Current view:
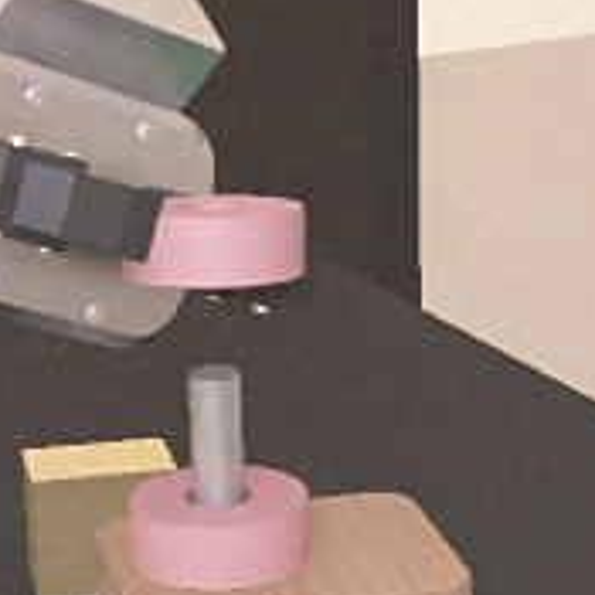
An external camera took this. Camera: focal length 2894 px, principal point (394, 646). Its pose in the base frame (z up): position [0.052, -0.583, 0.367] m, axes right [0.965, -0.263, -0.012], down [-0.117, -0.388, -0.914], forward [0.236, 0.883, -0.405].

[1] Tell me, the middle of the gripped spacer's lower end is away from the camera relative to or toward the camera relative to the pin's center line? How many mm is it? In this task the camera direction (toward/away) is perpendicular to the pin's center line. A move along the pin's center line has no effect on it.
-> Unclear from this view: probably between 1.0 mm toward and 9.0 mm away. I'd look again from closer, or from another side.
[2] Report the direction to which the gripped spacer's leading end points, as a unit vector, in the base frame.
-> [-0.04, -0.14, -0.99]
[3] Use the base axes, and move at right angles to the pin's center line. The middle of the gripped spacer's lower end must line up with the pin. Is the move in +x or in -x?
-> -x
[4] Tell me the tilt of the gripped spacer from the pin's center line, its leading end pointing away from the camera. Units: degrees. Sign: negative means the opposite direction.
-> -8
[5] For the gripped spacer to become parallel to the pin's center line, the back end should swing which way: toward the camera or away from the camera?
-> Toward
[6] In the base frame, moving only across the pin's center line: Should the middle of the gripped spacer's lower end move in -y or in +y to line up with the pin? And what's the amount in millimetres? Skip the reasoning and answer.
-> 5.5 mm -y
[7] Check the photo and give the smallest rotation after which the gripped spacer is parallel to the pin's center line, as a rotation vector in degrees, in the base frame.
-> [8, -2, 0]
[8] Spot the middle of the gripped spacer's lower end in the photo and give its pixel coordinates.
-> (213, 274)
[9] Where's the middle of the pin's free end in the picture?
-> (213, 373)
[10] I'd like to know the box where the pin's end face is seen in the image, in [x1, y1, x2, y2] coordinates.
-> [188, 365, 239, 381]
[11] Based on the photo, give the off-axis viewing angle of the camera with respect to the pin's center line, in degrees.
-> 72
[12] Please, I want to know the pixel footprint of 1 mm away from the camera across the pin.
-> 1.4
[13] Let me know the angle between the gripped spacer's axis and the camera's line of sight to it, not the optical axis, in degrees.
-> 82
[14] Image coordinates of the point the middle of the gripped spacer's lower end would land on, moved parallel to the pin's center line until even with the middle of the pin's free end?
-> (217, 365)
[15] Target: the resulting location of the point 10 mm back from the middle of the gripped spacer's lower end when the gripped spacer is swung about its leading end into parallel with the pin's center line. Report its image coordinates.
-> (211, 231)
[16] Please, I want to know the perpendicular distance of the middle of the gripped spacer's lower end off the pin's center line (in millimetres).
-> 5.8
